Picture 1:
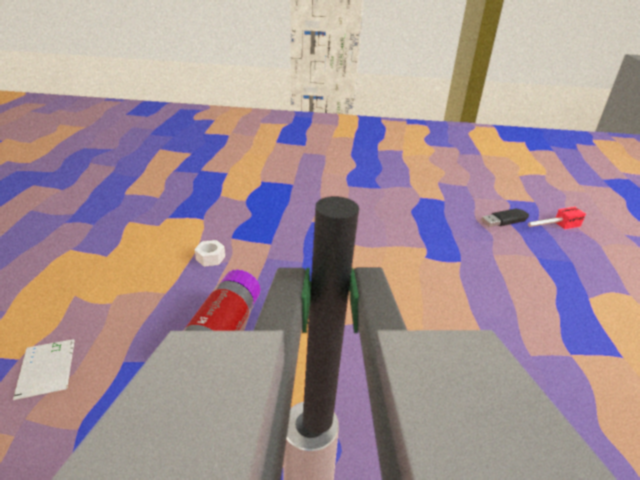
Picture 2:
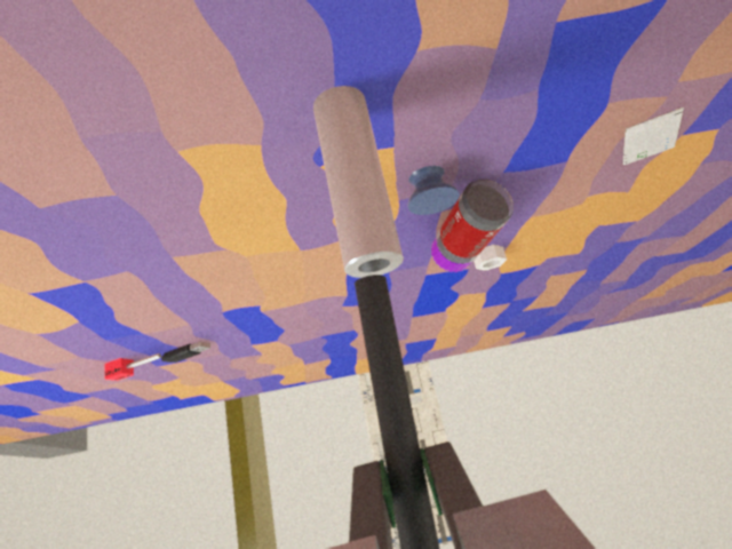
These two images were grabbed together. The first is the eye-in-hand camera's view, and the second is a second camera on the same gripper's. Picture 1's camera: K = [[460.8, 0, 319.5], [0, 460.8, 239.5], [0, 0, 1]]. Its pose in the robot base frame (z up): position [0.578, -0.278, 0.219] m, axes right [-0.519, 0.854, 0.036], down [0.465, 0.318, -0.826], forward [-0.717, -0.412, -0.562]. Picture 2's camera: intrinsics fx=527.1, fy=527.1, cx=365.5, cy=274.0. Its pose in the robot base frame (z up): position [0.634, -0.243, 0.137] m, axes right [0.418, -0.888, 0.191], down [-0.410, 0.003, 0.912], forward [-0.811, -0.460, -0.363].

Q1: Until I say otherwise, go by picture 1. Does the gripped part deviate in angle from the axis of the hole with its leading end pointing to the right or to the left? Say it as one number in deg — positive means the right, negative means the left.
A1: -1

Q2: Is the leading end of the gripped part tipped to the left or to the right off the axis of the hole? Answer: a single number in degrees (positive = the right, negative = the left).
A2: -1

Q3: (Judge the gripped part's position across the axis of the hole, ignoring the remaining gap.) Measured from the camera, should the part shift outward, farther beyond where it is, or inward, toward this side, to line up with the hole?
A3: Outward

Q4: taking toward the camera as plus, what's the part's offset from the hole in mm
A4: +2.1 mm

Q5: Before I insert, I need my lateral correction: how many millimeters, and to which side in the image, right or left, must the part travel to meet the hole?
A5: 2.4 mm, left

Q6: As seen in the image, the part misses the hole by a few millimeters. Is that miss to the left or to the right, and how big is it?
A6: To the right, 2.4 mm
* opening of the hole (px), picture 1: (310, 423)
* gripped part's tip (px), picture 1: (317, 419)
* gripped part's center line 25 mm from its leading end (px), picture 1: (322, 372)
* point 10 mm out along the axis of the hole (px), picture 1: (311, 406)
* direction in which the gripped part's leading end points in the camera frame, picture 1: [-0.06, 0.83, 0.56]
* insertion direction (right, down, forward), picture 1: [-0.04, 0.83, 0.56]
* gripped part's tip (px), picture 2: (370, 281)
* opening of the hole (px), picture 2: (374, 265)
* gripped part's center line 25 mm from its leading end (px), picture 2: (383, 353)
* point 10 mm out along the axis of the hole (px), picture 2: (380, 292)
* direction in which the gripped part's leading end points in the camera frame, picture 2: [-0.17, -0.92, 0.36]
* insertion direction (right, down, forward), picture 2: [-0.19, -0.91, 0.36]
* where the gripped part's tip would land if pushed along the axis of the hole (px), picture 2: (366, 265)
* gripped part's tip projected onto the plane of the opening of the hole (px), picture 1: (317, 429)
